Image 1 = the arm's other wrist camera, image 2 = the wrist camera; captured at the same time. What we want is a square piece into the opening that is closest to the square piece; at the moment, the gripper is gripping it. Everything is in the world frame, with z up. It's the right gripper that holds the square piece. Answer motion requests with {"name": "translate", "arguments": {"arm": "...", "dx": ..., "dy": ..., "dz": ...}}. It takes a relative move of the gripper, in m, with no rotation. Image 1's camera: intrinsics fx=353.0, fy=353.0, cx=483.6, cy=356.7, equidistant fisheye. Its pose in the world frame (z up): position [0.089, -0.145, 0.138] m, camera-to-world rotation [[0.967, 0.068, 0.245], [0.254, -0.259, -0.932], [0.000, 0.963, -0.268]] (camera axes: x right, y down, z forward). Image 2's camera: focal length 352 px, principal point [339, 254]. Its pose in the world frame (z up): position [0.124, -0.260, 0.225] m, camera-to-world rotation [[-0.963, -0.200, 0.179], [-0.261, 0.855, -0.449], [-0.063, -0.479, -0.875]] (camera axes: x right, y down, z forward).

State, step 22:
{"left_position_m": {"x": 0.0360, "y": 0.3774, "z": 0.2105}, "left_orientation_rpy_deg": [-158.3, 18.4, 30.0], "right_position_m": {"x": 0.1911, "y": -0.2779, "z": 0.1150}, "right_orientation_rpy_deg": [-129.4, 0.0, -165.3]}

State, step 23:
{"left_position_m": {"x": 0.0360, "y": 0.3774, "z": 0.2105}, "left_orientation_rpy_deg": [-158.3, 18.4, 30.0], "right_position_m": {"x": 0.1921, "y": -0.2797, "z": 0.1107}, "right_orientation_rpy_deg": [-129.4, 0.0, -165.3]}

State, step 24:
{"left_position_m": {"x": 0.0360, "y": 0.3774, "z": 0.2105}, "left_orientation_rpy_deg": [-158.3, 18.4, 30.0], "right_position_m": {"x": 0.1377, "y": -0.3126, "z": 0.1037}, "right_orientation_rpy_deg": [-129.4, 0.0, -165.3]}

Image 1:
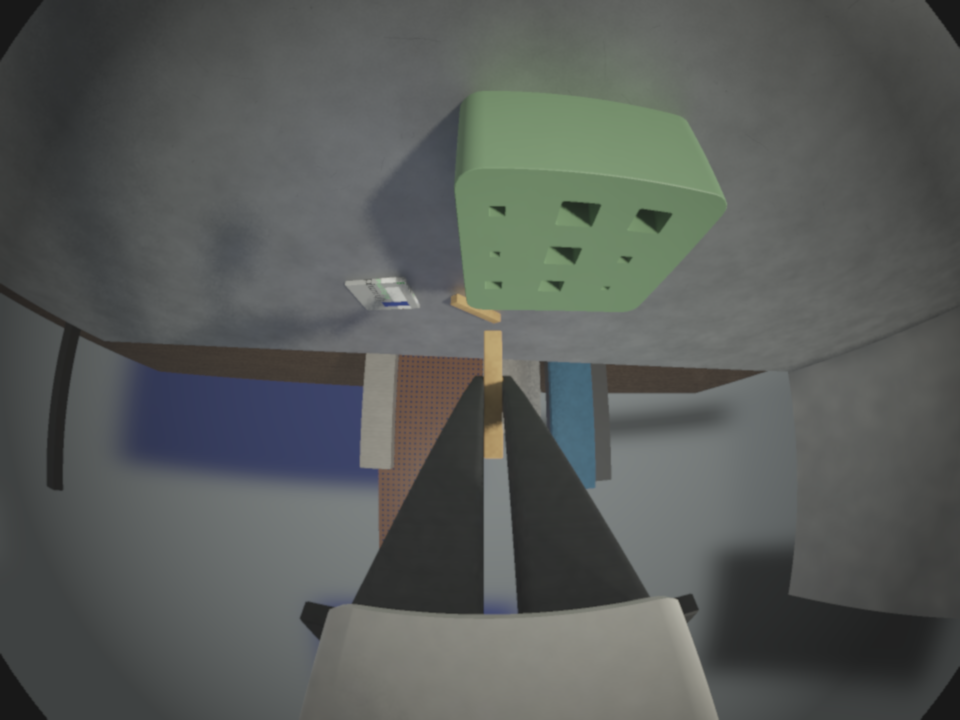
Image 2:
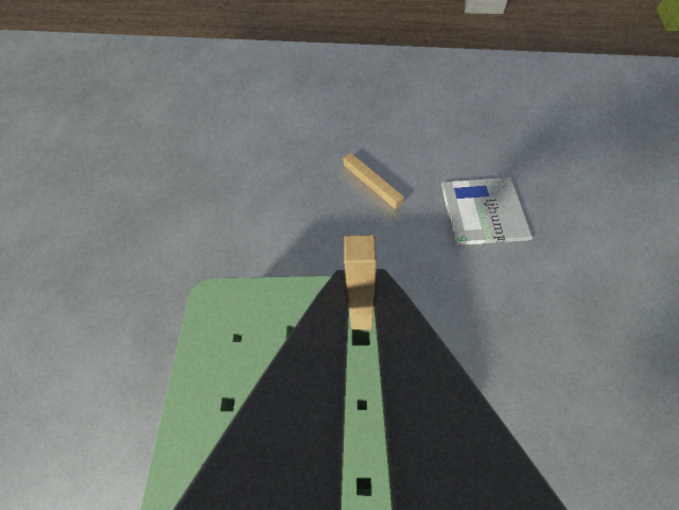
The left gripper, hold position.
{"name": "translate", "arguments": {"arm": "left", "dx": 0.0000, "dy": 0.0000, "dz": 0.0000}}

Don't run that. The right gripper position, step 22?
{"x": 0.1911, "y": -0.2779, "z": 0.1150}
